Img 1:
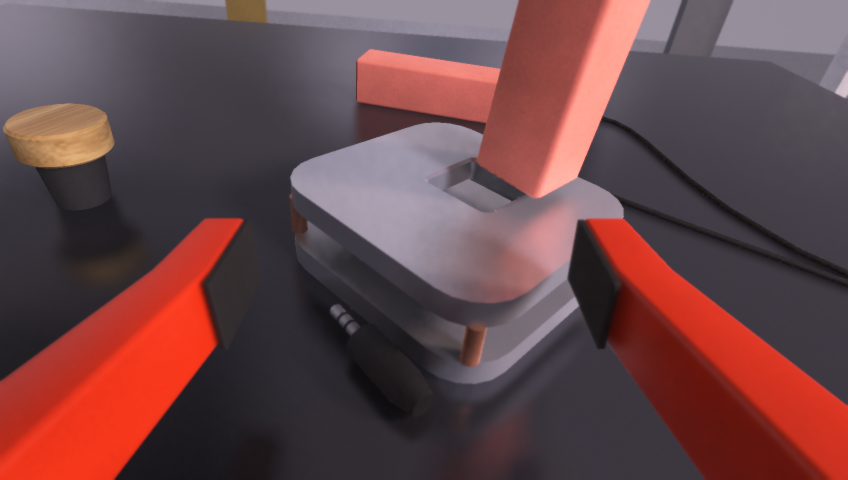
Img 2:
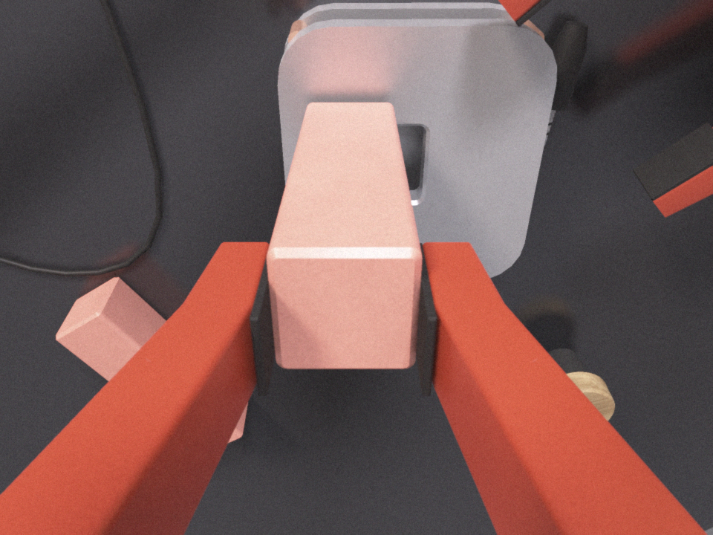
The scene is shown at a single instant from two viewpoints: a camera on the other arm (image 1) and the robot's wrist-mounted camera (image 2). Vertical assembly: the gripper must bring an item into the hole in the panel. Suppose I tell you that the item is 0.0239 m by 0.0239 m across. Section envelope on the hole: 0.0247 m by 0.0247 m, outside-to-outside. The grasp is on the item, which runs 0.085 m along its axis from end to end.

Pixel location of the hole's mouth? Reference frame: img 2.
x=383, y=166

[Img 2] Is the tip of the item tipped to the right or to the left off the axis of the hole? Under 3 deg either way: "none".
none

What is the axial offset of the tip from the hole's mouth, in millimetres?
4.7 mm

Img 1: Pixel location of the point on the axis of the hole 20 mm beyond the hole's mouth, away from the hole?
x=490, y=122

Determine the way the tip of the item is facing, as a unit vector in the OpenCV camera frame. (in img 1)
[-0.16, 0.77, 0.61]

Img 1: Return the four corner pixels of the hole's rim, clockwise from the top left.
x=424, y=178, x=474, y=157, x=534, y=186, x=486, y=212

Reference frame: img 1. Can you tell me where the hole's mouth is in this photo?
x=480, y=182

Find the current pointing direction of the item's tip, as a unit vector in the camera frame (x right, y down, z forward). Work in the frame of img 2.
[0.00, -0.51, 0.86]

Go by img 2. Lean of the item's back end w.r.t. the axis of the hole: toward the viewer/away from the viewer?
toward

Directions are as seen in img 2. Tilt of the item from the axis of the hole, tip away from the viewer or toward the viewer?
away

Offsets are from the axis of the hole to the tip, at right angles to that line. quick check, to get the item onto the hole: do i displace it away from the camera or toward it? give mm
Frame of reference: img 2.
away from the camera, 10.4 mm

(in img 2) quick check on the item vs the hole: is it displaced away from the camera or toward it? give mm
toward the camera, 10.4 mm

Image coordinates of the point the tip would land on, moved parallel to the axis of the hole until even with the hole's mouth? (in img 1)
x=523, y=185

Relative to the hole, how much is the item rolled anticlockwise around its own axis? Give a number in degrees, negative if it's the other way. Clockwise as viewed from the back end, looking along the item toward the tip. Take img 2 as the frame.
0

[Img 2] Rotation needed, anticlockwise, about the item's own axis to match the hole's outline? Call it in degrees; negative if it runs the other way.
0

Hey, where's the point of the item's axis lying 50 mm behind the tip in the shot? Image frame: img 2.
x=347, y=221

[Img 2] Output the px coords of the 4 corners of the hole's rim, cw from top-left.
x=341, y=127, x=427, y=127, x=421, y=202, x=342, y=202

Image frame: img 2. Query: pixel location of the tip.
x=350, y=143

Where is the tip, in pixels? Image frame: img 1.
x=526, y=171

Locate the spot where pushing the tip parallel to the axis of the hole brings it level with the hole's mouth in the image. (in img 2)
x=350, y=136

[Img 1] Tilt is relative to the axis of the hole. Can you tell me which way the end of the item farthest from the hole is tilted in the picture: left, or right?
Right

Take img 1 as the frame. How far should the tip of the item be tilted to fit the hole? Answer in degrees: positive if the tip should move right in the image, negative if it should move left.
+5°
